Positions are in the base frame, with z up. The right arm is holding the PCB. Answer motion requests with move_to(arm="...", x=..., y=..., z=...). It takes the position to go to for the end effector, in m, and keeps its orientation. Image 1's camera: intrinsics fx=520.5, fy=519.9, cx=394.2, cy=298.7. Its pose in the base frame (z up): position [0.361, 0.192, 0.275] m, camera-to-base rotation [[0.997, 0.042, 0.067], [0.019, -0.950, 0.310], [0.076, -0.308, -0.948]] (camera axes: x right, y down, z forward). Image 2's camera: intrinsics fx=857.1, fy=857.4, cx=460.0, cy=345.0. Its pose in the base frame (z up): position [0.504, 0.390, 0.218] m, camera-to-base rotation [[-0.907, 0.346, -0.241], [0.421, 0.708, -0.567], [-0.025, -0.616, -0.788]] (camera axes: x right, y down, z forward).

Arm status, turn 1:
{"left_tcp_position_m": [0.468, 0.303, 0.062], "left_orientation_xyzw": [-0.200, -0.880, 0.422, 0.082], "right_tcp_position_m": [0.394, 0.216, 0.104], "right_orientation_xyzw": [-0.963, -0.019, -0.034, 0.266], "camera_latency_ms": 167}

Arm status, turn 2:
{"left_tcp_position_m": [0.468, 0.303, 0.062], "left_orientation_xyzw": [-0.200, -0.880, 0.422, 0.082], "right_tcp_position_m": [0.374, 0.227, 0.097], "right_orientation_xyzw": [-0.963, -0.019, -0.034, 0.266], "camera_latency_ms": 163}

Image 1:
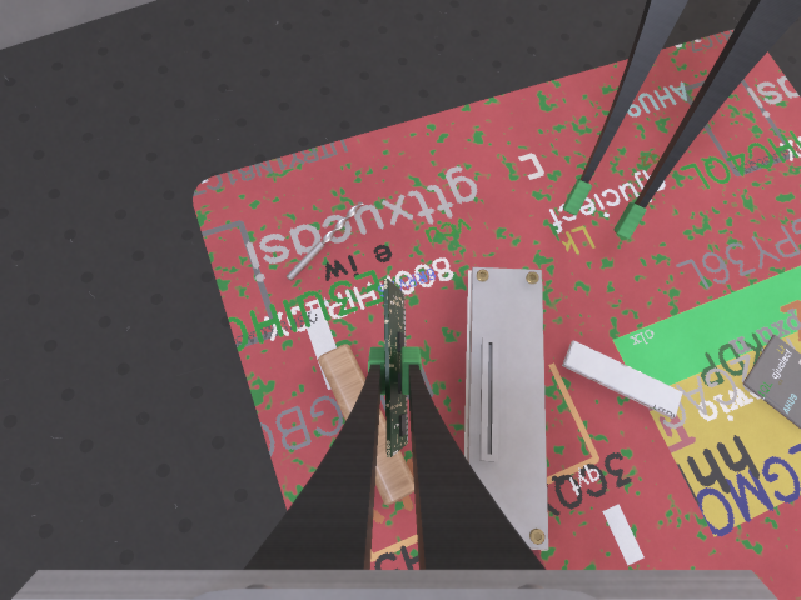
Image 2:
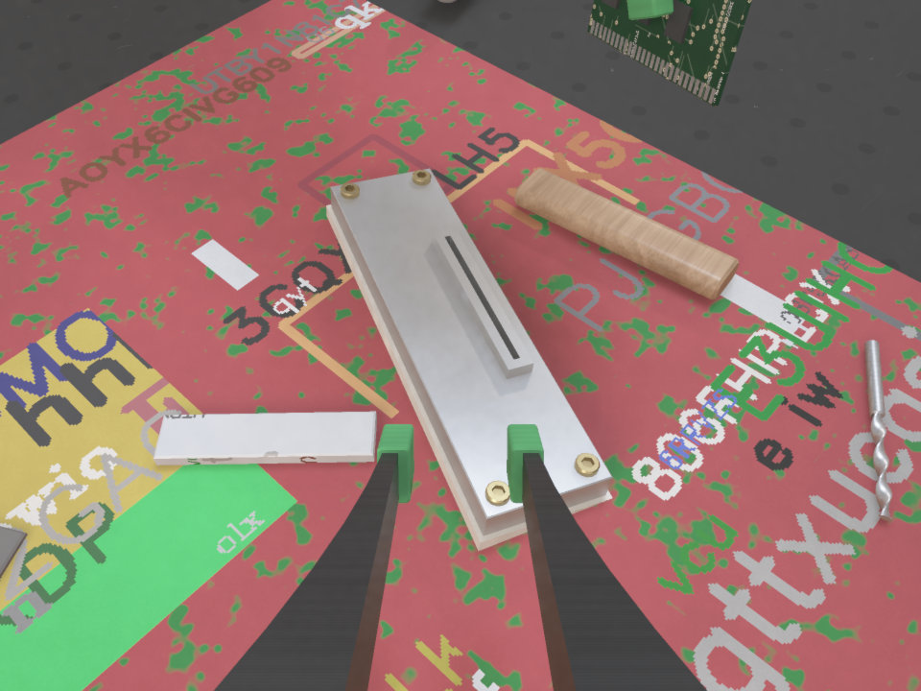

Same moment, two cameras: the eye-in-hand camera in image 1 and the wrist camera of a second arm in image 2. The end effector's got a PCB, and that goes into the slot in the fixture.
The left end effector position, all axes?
[0.468, 0.303, 0.062]
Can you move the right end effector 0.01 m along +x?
move_to(arm="right", x=0.384, y=0.227, z=0.097)
